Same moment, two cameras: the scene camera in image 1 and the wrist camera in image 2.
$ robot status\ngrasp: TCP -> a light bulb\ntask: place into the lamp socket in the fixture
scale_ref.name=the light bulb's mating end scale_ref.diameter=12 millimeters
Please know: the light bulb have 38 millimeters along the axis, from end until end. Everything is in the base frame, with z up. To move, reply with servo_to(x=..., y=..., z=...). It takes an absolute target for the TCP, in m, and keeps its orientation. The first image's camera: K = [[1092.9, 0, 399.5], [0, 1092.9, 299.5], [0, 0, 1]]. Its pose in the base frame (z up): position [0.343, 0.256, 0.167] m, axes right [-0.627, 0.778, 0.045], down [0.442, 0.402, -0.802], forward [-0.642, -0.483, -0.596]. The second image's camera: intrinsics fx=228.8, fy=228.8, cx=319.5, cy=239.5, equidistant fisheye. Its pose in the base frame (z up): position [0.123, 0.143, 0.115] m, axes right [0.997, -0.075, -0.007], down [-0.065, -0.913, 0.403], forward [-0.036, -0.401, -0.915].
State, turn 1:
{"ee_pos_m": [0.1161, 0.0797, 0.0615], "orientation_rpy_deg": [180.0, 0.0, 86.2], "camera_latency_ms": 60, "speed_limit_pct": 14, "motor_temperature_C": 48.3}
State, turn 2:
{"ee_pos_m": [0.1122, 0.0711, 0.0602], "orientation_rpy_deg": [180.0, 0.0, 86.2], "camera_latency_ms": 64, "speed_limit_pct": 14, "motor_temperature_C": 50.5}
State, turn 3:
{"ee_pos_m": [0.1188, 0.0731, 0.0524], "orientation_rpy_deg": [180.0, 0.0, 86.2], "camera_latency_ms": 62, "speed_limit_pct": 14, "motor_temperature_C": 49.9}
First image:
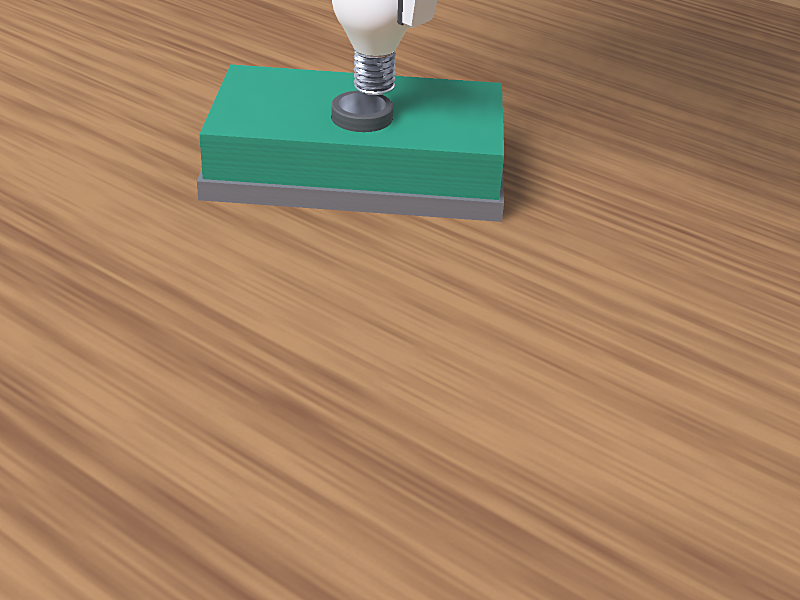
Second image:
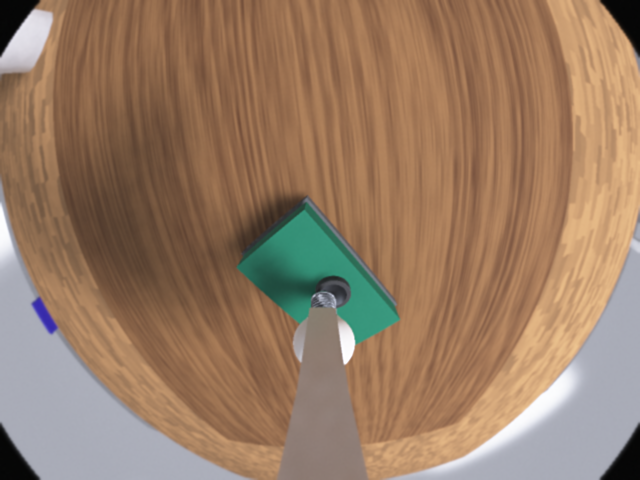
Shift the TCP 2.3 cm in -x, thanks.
servo_to(x=0.0958, y=0.0731, z=0.0524)
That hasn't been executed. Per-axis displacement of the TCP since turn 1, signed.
[0.0027, -0.0066, -0.0091]
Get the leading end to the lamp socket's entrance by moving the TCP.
servo_to(x=0.1237, y=0.0728, z=0.0487)
